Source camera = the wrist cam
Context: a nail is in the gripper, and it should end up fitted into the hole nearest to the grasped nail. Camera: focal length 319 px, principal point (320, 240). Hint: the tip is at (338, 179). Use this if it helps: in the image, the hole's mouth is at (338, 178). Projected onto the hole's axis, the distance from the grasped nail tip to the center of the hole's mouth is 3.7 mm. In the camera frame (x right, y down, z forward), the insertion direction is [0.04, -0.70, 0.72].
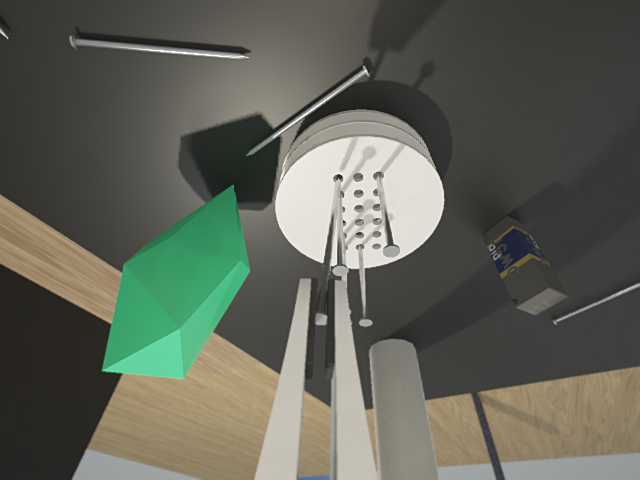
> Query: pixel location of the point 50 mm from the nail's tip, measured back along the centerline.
(328, 252)
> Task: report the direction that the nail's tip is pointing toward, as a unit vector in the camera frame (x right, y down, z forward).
[0.12, -0.69, 0.72]
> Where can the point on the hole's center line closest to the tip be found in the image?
(338, 182)
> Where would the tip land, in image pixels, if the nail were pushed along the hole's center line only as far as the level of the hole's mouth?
(338, 174)
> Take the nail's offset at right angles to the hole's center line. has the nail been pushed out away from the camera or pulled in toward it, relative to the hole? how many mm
pulled in toward the camera, 2.3 mm
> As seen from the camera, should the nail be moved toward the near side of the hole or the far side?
far
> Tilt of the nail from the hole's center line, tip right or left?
right
